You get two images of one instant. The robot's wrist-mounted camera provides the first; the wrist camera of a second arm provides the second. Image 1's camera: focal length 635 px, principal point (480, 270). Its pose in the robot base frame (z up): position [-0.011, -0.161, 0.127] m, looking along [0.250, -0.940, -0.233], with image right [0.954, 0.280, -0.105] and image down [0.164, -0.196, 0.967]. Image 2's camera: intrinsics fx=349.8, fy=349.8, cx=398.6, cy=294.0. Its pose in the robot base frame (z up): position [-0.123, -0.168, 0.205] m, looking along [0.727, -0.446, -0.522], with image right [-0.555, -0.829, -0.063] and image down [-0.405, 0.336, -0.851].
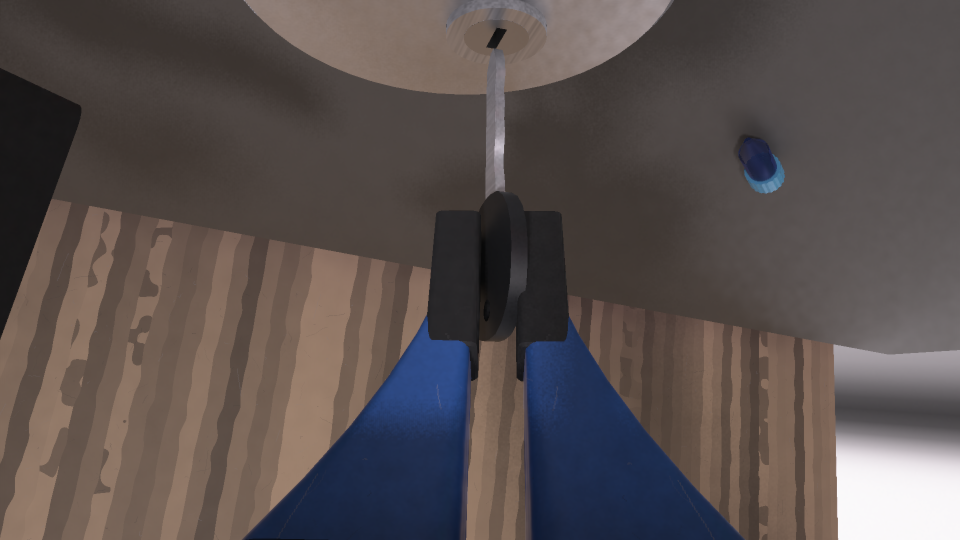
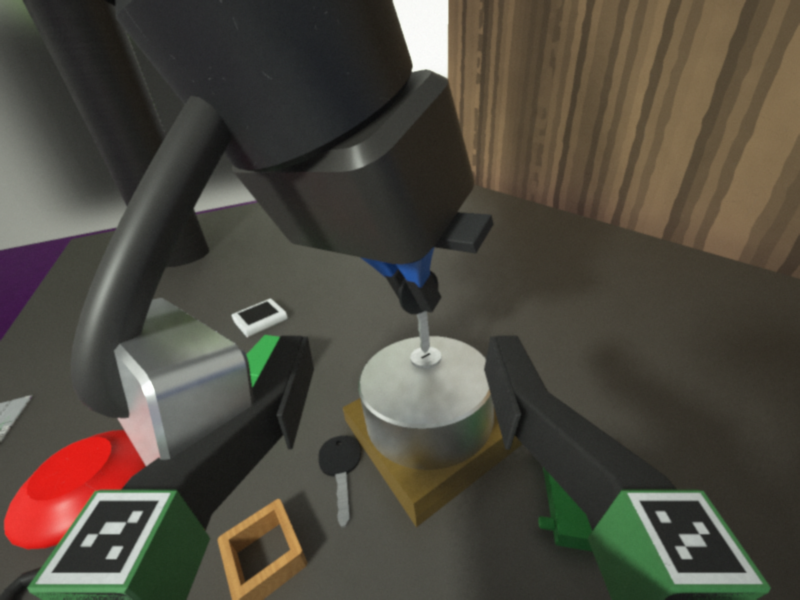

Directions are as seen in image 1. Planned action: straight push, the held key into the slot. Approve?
Yes. It's lined up and straight, so push it straight in.

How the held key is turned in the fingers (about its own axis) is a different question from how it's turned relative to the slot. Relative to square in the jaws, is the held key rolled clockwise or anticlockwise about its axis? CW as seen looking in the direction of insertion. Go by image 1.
clockwise

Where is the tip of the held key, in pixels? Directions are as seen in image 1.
(496, 51)

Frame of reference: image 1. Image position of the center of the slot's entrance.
(496, 38)

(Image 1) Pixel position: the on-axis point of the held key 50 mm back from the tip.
(494, 302)

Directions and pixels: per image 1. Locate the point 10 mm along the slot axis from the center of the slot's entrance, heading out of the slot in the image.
(495, 84)

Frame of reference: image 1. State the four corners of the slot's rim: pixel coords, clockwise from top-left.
(496, 27), (507, 29), (495, 48), (485, 47)

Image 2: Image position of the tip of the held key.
(425, 352)

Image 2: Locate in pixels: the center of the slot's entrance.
(425, 355)

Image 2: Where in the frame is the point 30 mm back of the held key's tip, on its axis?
(421, 311)

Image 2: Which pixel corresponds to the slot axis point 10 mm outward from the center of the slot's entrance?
(424, 343)

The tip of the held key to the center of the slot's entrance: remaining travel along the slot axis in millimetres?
3 mm

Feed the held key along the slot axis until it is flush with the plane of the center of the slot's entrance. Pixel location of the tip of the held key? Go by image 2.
(425, 355)

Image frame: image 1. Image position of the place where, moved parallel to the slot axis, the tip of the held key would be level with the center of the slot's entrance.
(496, 38)
